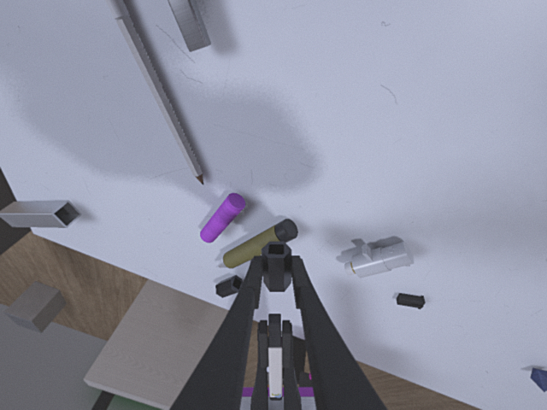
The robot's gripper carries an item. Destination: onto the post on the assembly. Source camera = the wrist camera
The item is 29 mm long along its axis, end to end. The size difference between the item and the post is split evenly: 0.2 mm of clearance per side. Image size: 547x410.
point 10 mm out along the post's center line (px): (274, 309)

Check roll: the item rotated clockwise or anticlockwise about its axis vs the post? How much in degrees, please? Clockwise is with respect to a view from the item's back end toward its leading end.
2 degrees clockwise
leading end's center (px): (277, 282)
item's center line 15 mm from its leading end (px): (276, 265)

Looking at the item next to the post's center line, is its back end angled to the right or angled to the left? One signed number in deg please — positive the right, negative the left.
-1
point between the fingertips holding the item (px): (276, 264)
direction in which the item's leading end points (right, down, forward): [0.03, 0.89, 0.46]

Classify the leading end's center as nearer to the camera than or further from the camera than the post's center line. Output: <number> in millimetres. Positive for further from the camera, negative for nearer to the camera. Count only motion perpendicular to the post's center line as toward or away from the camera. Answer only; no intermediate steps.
0.4
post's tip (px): (274, 318)

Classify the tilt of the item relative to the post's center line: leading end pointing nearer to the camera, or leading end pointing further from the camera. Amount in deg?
0 degrees
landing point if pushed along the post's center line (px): (277, 317)
